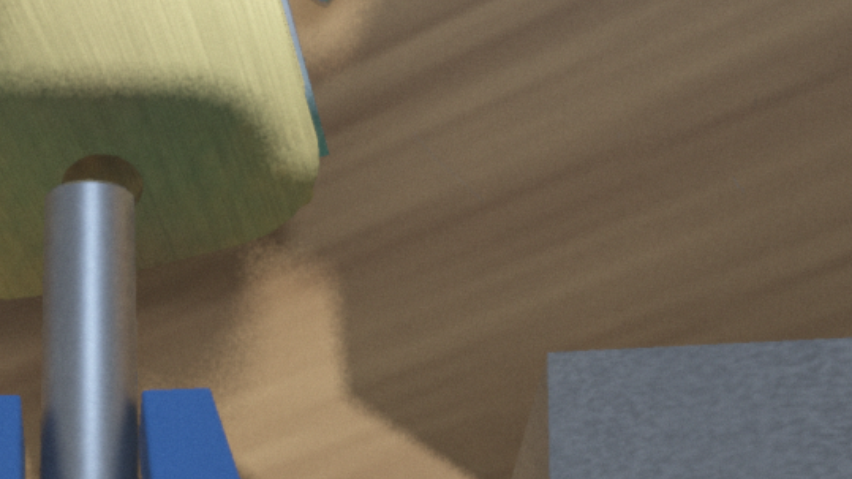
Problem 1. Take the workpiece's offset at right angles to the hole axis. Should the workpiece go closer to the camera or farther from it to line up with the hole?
Farther
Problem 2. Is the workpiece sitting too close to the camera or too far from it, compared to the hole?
Too close
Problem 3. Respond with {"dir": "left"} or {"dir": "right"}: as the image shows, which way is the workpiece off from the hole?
{"dir": "left"}
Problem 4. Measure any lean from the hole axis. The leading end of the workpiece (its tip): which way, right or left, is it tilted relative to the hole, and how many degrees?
Left, 2°
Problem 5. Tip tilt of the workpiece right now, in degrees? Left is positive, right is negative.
+2°
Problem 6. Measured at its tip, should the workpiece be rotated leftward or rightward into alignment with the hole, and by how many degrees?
Rightward, 2°
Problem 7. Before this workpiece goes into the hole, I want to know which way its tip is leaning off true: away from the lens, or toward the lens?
Toward the lens
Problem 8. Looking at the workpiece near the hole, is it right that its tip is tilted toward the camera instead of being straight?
Yes
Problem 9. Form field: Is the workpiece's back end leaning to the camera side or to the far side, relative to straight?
The back end leans 29° to the far side.
